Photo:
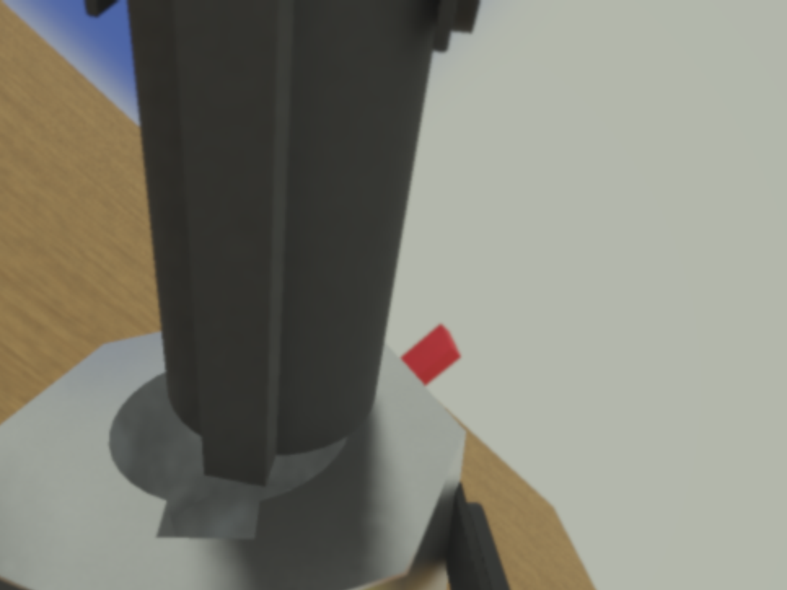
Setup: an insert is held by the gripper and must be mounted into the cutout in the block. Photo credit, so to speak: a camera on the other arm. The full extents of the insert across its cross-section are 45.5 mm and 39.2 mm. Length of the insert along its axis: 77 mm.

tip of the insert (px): (272, 380)
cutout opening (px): (230, 418)
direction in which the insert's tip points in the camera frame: [-0.05, 0.76, 0.65]
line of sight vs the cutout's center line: 52°
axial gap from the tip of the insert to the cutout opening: 2.7 mm
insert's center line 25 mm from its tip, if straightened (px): (260, 257)
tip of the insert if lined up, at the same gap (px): (228, 406)
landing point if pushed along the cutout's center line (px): (273, 391)
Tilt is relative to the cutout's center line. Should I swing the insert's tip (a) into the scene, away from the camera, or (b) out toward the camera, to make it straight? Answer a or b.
b
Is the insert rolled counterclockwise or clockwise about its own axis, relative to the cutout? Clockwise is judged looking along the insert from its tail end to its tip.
clockwise
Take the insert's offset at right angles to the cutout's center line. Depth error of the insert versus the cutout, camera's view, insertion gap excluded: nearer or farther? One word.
farther
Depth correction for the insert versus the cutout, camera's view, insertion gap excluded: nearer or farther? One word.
nearer
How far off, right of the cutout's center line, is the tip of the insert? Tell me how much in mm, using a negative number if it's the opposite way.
8.5
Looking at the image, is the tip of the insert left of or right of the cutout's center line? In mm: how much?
8.5 mm right
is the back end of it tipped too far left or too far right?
right
